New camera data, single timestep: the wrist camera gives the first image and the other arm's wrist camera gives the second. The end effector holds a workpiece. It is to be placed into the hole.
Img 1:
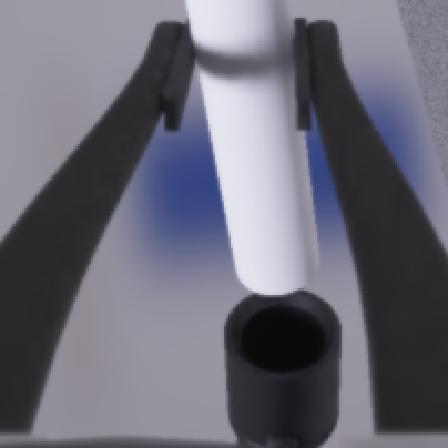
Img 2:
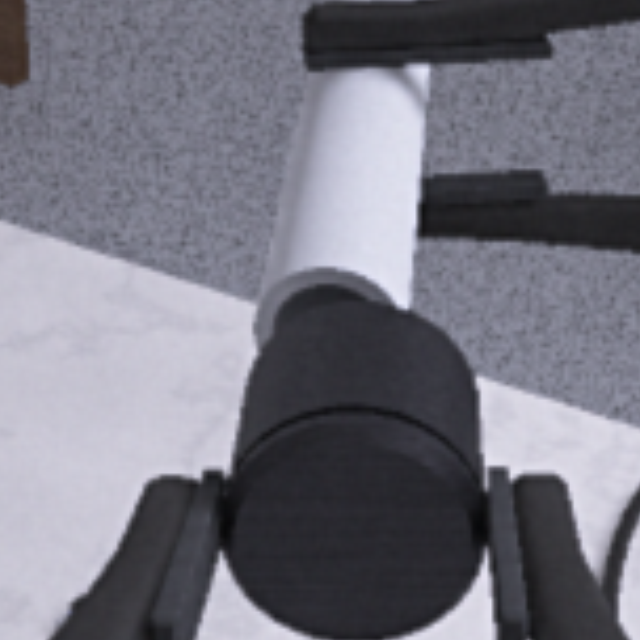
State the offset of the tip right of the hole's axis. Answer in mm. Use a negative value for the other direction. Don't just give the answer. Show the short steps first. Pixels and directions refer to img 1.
Tip at [277, 262], hole at [282, 330]
Gap along the axis ≈ 15.8 mm
Pushed straight in, it lands at [278, 315]
Its miss has a component of 4.2 px left
Scale that way ≈ 4.54 px/mm
Offset = 4.2 / 4.54 = 0.9 mm
=> -0.9
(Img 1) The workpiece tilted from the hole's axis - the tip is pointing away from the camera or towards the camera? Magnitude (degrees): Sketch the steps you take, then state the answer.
If it were straight, the workpiece would be seen about 46° from end-on
It's seen about 45° from end-on
Its back end leans 46 - 45 = 1° towards the camera, so its tip points away from the camera
=> away, 1°
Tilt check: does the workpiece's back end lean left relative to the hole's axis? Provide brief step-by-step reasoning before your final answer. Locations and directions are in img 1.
Tip at [277, 262]
50 mm back along its center line: [248, 68]
If it were straight, that would be at [275, 61]
The difference has a component of 27.2 px left
At about 5.38 px/mm, that's 27.2 / 5.38 = 5.1 mm
Its back end leans asin(5.1 / 50) = 6° that way, so its tip points right
=> yes
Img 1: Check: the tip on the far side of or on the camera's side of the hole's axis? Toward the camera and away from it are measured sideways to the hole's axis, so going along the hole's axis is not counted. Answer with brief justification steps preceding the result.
Img 1: tip at [277, 262], hole at [282, 330]
Img 2: tip at [330, 334], hole at [362, 408]
Let g be the gap along the axis, d the offset away from img 1's camera, and s the offset to the right in img 1
s ≈ -0.9 mm
In img 1 it looks 13.8 mm out along the axis: 0.67 g + 0.74 d = 13.8
In img 2 it looks -4.3 mm across the axis (right is positive): -1.0 d + 0.07 s = -4.3
Solving: g = 15.9 mm, d = 4.2 mm
=> far side
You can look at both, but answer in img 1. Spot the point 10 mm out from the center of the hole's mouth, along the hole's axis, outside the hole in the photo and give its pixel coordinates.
[282, 297]
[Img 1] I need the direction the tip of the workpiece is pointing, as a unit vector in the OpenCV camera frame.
[0.11, 0.86, 0.50]
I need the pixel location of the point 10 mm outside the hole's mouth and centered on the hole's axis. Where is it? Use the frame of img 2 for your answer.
[364, 365]
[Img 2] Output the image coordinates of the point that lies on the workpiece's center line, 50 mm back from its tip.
[358, 140]
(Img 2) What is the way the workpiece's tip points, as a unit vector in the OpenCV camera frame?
[-0.03, 0.63, -0.77]
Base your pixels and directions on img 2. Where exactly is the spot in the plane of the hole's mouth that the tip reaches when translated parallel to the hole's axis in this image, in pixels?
[323, 401]
